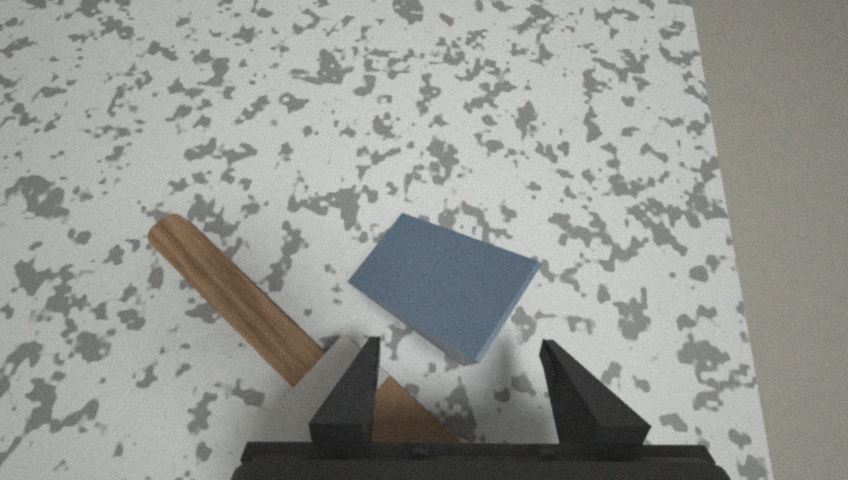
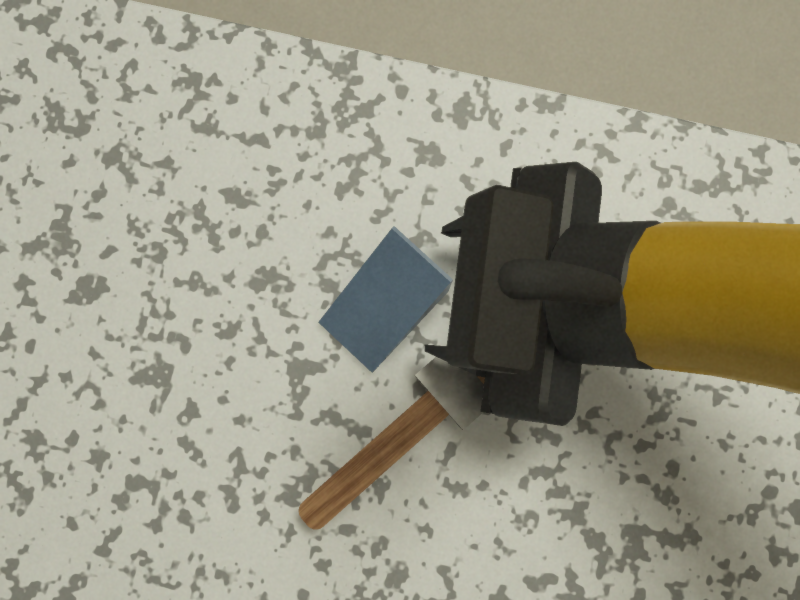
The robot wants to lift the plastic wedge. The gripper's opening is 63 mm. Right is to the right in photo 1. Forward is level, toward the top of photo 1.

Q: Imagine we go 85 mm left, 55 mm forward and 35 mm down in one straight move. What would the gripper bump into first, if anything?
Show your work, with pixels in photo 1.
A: Path of the gripper's tip: (460, 345) to (284, 239)
Height above the table: 27 mm to -8 mm
After 19 mm, a finger hits the plastic wedge at (499, 316).
Answer: The plastic wedge
